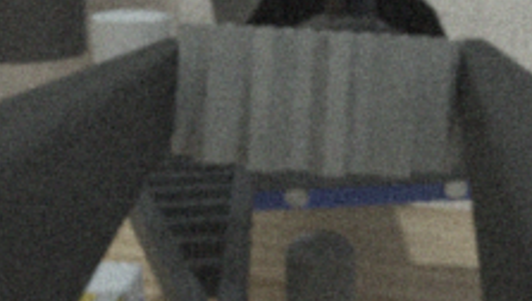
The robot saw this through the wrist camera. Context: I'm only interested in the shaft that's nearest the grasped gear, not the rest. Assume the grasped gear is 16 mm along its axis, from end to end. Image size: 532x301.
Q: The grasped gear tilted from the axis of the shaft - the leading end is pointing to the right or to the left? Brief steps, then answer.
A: Leading end at [316, 156]
10 mm back along its center line: [320, 76]
If it were straight, that would be at [316, 78]
The difference has a component of 4.6 px to the right
At about 8.12 px/mm, that's 4.6 / 8.12 = 0.6 mm
Its upper end leans asin(0.6 / 10) = 3° that way, so its leading end points to the left
Final answer: left

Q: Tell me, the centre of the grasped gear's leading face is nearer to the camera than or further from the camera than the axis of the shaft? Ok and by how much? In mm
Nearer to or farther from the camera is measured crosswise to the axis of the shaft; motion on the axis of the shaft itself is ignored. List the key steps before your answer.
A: Leading end at [316, 156], shaft at [320, 237]
Gap along the axis ≈ 12.2 mm
Pushed straight on, it lands at [316, 249]
Its miss has a component of 11.8 px nearer to the camera
Scale that way ≈ 2.68 px/mm
Offset = 11.8 / 2.68 = 4.4 mm
Final answer: nearer, 4.4 mm

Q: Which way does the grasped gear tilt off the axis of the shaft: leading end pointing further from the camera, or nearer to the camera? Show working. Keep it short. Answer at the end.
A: Leading end at [316, 156]
10 mm back along its center line: [320, 76]
If it were straight, that would be at [316, 78]
The difference has a component of 2.5 px further from the camera
At about 1.62 px/mm, that's 2.5 / 1.62 = 1.5 mm
Its upper end leans asin(1.5 / 10) = 9° that way, so its leading end points nearer to the camera
Final answer: nearer

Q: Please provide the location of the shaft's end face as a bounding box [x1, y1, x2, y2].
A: [297, 230, 343, 246]

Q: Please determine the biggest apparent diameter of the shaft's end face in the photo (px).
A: 47 px

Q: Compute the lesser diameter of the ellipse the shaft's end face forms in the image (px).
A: 16 px

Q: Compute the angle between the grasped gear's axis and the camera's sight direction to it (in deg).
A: 83°

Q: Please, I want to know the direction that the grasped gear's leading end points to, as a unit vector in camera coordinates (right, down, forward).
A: [-0.06, 1.00, 0.05]

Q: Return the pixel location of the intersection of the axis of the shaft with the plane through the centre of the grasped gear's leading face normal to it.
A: [320, 147]

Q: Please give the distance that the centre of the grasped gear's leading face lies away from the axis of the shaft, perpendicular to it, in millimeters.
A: 4.4 mm
